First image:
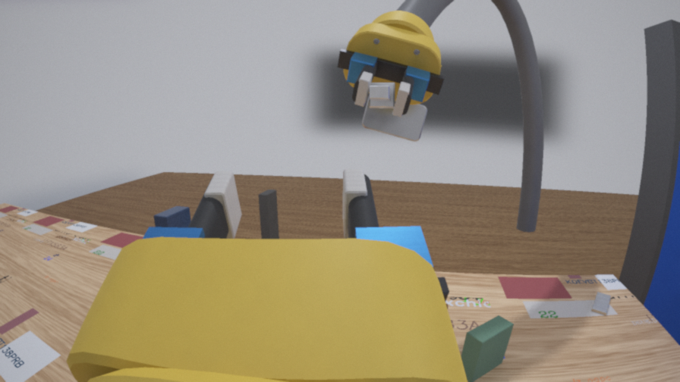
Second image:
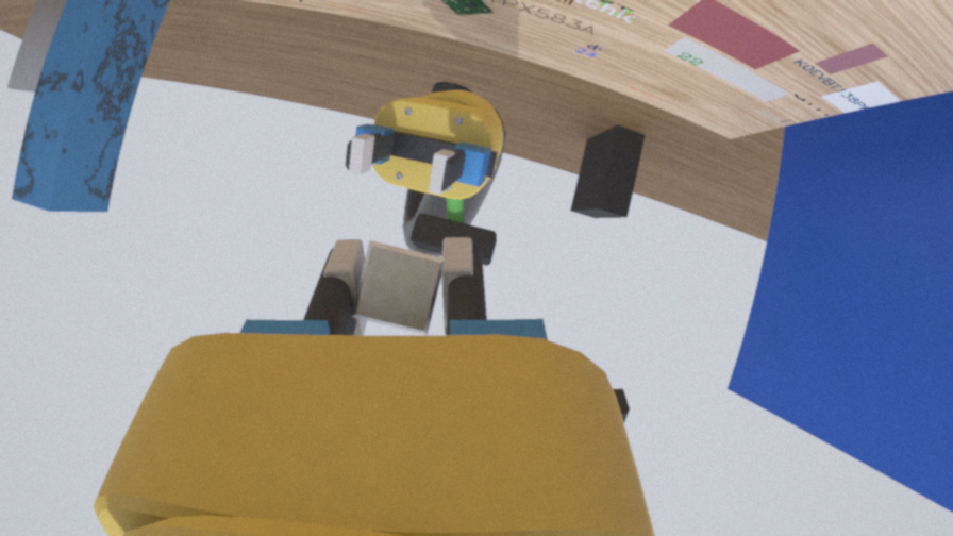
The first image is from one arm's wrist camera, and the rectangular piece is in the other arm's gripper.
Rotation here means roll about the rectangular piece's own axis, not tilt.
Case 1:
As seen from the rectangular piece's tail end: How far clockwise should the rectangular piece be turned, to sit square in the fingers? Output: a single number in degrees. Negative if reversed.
-15

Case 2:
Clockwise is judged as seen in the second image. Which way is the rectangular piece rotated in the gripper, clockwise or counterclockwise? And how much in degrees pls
clockwise, 15°

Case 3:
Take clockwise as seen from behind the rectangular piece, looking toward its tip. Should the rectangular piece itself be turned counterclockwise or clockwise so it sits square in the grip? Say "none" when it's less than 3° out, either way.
counterclockwise
